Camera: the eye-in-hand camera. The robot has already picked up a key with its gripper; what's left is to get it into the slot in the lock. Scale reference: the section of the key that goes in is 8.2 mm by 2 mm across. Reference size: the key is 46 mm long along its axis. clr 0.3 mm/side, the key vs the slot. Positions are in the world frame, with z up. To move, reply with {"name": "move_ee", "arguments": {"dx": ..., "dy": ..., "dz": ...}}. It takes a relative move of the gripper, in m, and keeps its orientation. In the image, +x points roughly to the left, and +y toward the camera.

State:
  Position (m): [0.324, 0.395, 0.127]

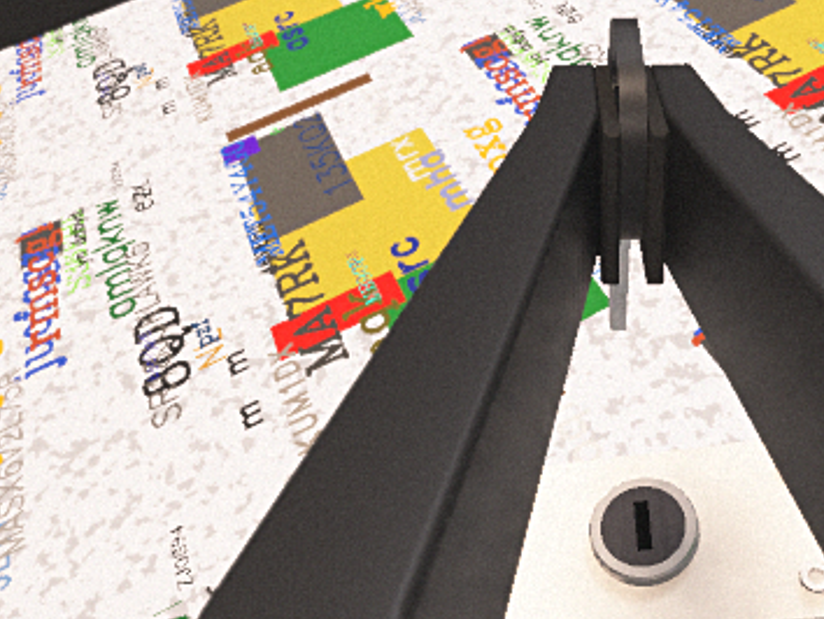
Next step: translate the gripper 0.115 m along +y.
{"name": "move_ee", "arguments": {"dx": 0.000, "dy": 0.115, "dz": 0.000}}

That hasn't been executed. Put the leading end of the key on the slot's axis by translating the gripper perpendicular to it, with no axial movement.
{"name": "move_ee", "arguments": {"dx": 0.003, "dy": 0.003, "dz": 0.000}}
